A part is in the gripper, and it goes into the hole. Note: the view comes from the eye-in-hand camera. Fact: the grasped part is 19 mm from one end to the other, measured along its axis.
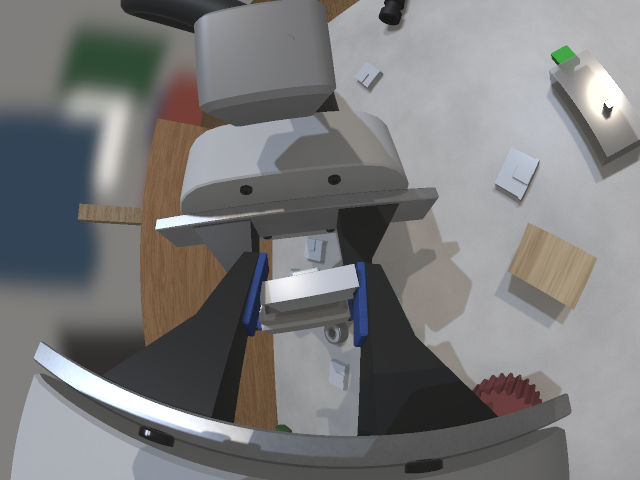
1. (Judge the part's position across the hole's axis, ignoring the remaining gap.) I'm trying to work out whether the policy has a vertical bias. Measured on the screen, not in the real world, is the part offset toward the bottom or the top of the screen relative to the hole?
Top
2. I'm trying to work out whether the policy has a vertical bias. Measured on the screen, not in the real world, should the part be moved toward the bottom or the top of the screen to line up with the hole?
Bottom
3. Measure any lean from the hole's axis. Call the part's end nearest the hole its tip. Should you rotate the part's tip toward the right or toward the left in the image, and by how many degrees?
Toward the left, 5°
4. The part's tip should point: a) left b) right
a
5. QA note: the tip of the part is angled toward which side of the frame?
Right
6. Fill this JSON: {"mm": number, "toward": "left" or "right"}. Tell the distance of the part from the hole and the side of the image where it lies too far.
{"mm": 5.0, "toward": "right"}
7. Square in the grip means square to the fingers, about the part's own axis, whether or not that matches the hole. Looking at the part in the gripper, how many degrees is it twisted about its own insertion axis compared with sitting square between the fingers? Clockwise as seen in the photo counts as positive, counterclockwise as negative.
-15°
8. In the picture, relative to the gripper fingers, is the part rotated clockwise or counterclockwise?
It's rotated counterclockwise.
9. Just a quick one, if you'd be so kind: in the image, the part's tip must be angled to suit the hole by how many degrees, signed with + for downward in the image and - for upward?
+3°
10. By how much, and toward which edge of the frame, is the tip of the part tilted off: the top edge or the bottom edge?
3° toward the top edge
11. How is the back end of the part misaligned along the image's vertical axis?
Tilted down
